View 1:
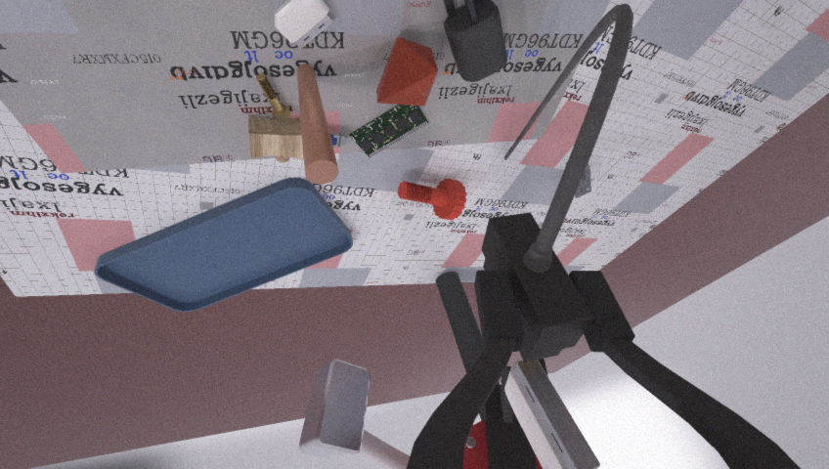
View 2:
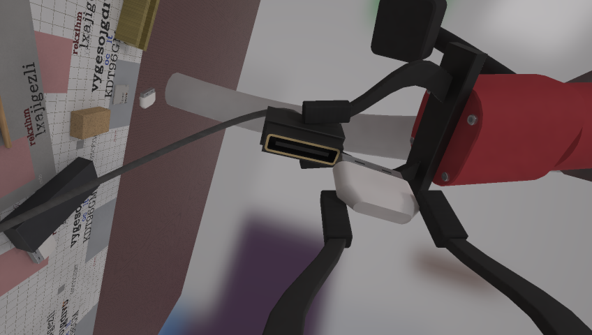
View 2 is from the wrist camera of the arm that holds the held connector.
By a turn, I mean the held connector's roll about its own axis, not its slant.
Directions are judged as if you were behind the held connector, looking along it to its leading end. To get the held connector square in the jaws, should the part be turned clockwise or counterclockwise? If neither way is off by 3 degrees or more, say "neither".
counterclockwise
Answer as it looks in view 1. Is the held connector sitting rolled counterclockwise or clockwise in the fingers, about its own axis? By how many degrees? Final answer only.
counterclockwise, 21 degrees
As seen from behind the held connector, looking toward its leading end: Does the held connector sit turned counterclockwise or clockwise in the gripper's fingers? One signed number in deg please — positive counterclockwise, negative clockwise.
-21
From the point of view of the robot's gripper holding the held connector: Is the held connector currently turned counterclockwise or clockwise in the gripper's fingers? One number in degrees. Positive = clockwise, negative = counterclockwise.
21
